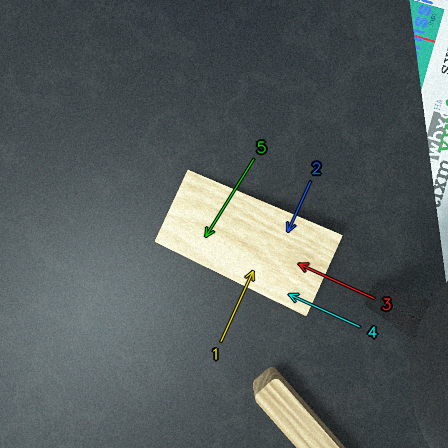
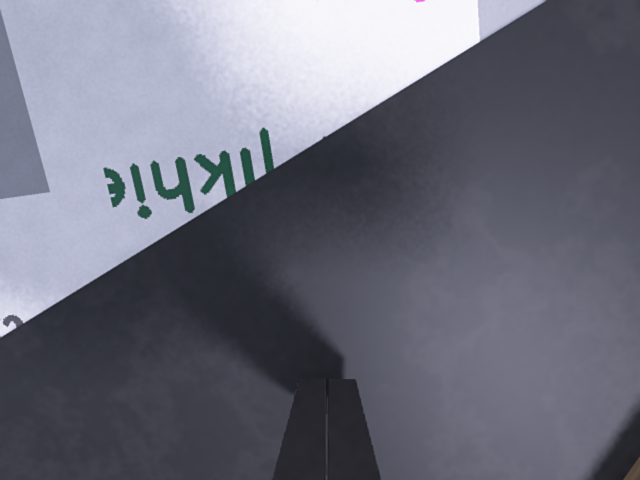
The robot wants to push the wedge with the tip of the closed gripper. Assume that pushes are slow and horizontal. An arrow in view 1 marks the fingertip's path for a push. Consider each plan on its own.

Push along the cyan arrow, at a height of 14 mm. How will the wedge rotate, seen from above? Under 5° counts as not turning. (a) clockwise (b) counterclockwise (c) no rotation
a

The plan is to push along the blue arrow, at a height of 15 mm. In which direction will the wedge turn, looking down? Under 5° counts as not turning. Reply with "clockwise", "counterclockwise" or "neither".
clockwise
